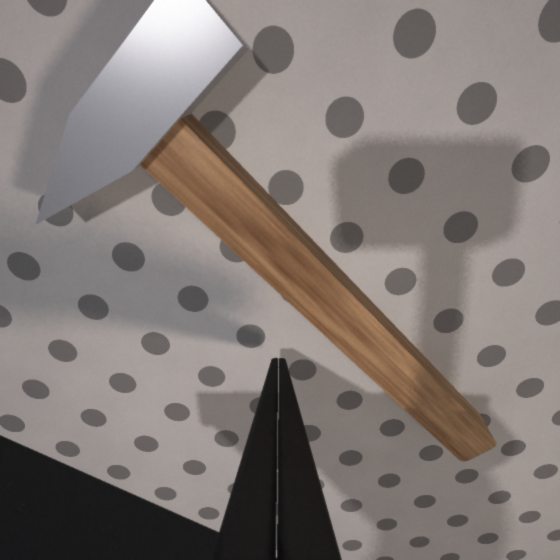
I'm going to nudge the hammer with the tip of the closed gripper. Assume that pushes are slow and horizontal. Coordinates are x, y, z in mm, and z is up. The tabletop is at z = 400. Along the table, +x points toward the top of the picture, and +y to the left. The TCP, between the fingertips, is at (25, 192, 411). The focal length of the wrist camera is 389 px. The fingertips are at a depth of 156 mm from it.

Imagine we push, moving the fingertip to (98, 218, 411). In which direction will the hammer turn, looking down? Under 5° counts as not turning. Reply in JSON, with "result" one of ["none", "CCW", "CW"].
{"result": "CCW"}
